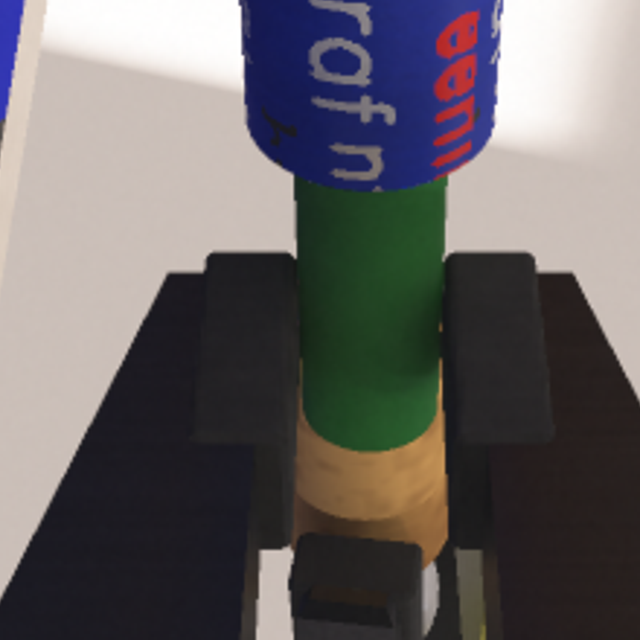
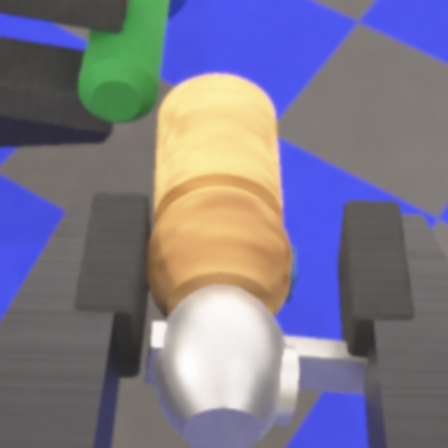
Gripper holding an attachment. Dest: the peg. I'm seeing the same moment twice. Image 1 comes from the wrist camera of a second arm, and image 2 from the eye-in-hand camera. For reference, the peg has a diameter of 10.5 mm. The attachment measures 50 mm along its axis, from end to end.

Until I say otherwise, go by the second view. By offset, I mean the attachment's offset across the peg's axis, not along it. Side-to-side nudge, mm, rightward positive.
-13.4 mm

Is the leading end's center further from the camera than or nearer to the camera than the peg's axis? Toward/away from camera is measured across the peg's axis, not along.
Further

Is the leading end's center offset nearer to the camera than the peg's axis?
No

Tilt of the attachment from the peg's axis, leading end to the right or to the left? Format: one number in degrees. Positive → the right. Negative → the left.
-2.7
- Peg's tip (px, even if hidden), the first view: (370, 419)
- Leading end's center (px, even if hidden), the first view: (364, 305)
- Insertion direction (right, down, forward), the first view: [0.00, -0.72, -0.69]
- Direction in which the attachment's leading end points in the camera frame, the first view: [-0.01, -0.69, -0.72]
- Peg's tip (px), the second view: (116, 100)
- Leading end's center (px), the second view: (217, 121)
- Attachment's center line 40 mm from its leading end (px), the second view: (221, 355)
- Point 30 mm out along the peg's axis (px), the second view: (89, 264)
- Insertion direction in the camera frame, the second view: [0.02, -0.72, 0.69]
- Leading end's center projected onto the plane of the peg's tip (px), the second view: (217, 118)
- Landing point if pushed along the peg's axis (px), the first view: (364, 300)

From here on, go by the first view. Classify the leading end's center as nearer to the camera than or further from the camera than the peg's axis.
Further

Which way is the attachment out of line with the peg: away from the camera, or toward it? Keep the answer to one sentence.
It is out of line away from the camera.
